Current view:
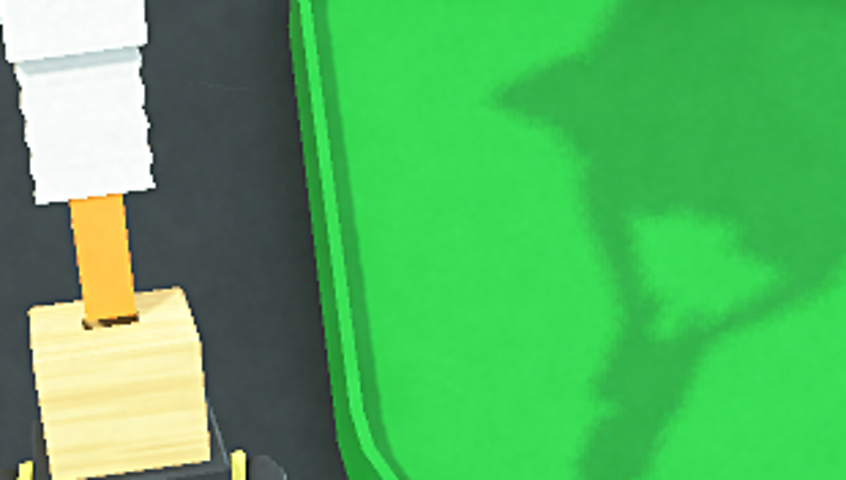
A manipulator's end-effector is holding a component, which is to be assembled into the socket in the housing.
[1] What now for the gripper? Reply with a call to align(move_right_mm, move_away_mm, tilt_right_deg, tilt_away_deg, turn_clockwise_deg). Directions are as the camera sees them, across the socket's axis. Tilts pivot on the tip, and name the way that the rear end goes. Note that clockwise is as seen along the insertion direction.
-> align(-0.1, -0.2, 0, 0, 0)

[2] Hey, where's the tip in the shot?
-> x=110, y=313

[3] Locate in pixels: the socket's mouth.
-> x=110, y=320

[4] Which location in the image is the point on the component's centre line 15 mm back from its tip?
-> x=85, y=121

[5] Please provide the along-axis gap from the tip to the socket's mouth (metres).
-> 0.0005

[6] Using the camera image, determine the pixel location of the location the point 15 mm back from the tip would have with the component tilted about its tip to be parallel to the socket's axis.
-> x=86, y=121

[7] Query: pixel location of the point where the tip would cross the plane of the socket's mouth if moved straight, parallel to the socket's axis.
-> x=111, y=319
